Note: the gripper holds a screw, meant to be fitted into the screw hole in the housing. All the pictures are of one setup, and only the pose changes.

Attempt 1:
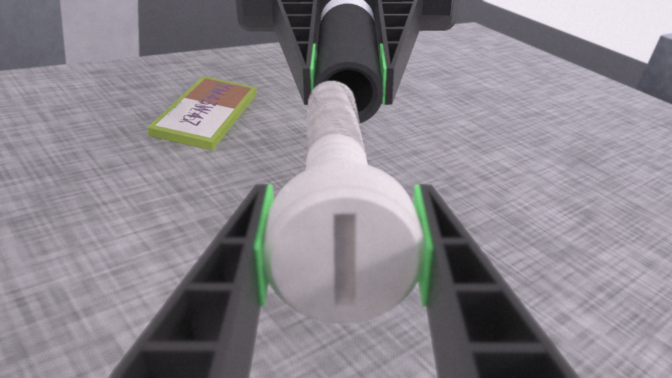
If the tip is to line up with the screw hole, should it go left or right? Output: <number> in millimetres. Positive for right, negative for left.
7
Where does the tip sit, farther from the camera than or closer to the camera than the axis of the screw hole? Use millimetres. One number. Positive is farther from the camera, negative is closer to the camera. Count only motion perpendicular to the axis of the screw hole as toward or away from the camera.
0
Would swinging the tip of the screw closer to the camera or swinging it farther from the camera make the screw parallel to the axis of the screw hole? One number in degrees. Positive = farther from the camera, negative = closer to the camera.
-9.8
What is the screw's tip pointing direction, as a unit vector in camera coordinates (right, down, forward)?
[-0.03, -0.44, 0.90]

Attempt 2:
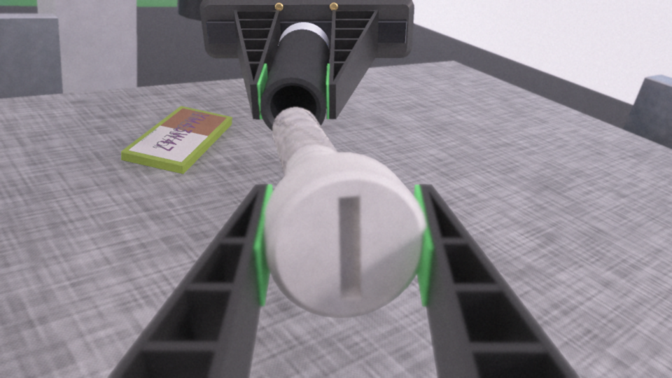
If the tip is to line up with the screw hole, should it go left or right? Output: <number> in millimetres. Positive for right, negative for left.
-2
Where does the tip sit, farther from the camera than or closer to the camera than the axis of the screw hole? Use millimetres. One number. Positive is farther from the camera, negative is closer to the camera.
0
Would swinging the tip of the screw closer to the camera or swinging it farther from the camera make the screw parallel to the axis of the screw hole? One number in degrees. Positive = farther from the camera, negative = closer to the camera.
-14.1
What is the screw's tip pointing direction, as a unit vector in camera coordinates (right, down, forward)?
[-0.17, -0.32, 0.93]

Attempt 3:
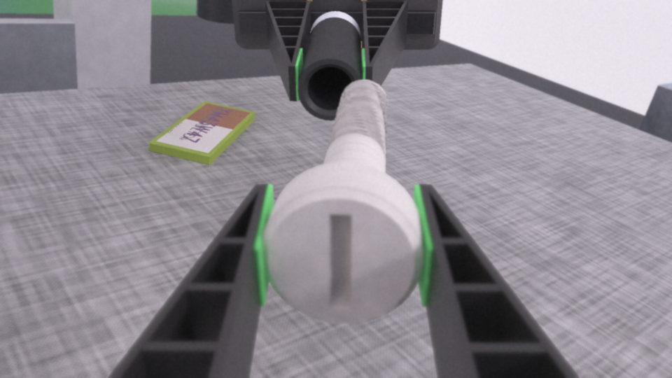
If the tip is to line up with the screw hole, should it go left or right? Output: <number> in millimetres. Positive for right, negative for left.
-15
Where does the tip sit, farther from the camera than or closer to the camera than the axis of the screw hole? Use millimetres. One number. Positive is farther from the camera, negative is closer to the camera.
-6
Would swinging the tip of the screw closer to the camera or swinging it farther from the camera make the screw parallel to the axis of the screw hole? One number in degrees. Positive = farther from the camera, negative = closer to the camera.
-4.0
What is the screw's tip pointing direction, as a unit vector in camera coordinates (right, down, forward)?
[0.09, -0.44, 0.89]

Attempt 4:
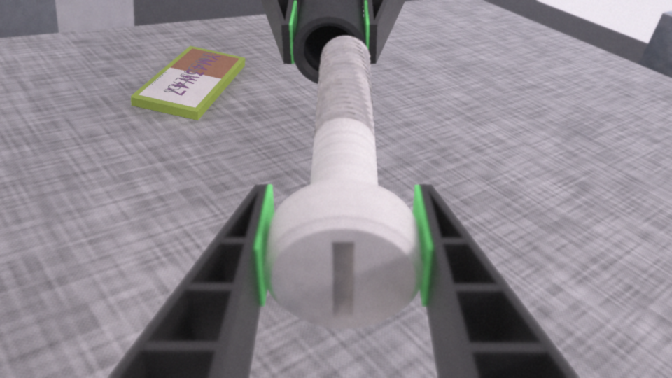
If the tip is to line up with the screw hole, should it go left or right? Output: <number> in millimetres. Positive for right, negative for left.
-6
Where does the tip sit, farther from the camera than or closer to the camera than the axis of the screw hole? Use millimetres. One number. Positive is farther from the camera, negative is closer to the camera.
-1
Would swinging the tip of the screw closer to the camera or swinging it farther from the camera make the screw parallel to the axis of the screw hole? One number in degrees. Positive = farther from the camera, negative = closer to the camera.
0.4
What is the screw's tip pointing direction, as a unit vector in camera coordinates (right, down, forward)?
[0.02, -0.61, 0.79]

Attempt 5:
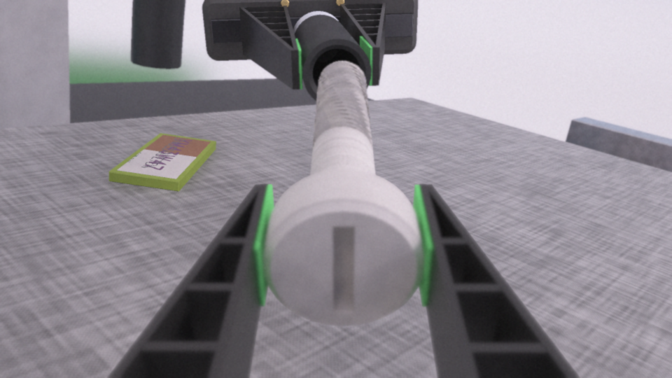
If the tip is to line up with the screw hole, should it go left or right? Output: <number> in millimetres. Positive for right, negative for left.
0
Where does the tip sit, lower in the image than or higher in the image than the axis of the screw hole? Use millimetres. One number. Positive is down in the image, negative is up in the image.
0
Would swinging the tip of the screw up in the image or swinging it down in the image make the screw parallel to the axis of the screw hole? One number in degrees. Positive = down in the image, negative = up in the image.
6.7
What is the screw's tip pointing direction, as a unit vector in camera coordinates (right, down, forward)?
[0.01, -0.52, 0.86]
